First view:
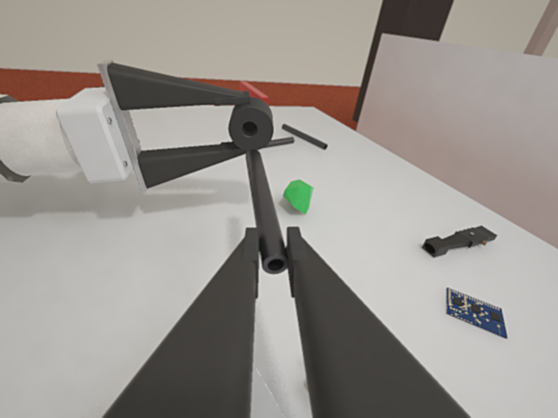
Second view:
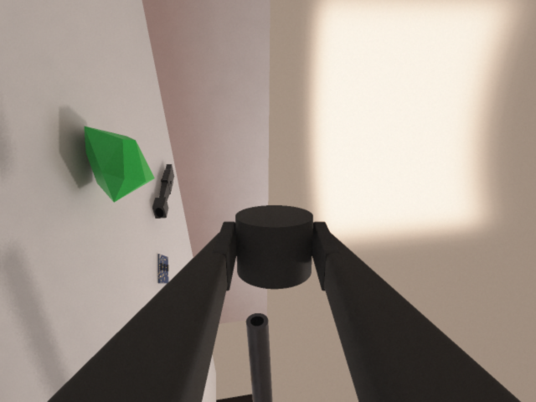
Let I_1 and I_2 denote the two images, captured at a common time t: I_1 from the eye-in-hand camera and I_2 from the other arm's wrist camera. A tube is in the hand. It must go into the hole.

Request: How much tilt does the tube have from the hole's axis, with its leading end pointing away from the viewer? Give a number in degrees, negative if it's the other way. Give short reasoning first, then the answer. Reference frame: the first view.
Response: Leading end at [253, 156]
50 mm back along its center line: [260, 190]
If it were straight, that would be at [251, 193]
The difference has a component of 3.9 px toward the viewer
At about 1.42 px/mm, that's 3.9 / 1.42 = 2.7 mm
Its back end leans asin(2.7 / 50) = 3° that way, so its leading end points away from the viewer
Answer: 3
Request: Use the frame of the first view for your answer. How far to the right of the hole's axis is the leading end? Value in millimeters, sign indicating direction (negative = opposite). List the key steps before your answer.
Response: Leading end at [253, 156], hole at [249, 129]
Gap along the axis ≈ 30.3 mm
Pushed straight in, it lands at [254, 140]
Its miss has a component of 5.6 px to the right
Scale that way ≈ 1.25 px/mm
Offset = 5.6 / 1.25 = 4.5 mm
Answer: 4.5
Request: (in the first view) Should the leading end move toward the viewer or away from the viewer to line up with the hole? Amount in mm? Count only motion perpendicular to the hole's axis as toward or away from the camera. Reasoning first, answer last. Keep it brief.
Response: The first view: leading end at [253, 156], hole at [249, 129]
The second view: leading end at [257, 321], hole at [275, 270]
Let g be the gap along the axis, d the offset away from the first view's camera, and s the offset to the right in the first view
s ≈ 4.5 mm
In the first view it looks 18.9 mm out along the axis: 0.35 g + 0.94 d - 0.02 s = 18.9
In the second view it looks 25.6 mm out along the axis: 0.89 g + 0.08 d - 0.45 s = 25.6
Solving: g = 30.2 mm, d = 8.9 mm
Answer: 8.9 mm toward
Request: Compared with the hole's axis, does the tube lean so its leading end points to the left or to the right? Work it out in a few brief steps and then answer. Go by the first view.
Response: Leading end at [253, 156]
50 mm back along its center line: [260, 190]
If it were straight, that would be at [251, 193]
The difference has a component of 8.9 px to the right
At about 1.69 px/mm, that's 8.9 / 1.69 = 5.3 mm
Its back end leans asin(5.3 / 50) = 6° that way, so its leading end points to the left
Answer: left
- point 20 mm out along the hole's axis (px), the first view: [248, 139]
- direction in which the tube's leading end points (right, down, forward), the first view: [-0.15, -0.54, 0.83]
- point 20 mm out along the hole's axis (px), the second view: [275, 307]
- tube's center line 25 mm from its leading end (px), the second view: [259, 356]
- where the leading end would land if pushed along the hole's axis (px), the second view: [256, 267]
